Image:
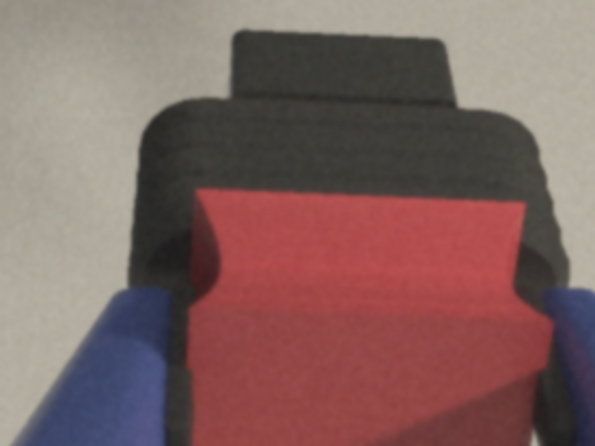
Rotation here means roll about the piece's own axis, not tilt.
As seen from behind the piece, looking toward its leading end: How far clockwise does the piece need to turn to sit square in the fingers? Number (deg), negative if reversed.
-3
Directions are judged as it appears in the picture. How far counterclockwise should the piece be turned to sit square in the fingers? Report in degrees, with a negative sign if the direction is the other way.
3
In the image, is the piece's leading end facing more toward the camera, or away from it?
away
